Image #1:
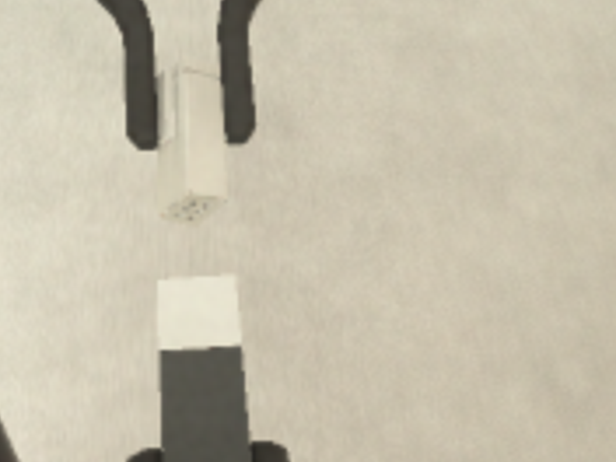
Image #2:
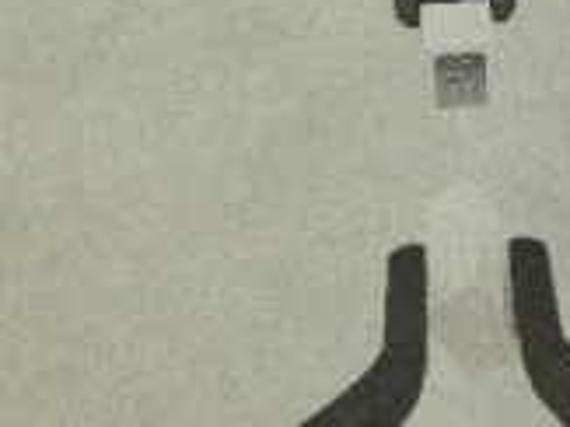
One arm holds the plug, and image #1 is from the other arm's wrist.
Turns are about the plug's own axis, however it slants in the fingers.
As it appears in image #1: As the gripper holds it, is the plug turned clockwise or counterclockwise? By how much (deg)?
clockwise, 30.8°
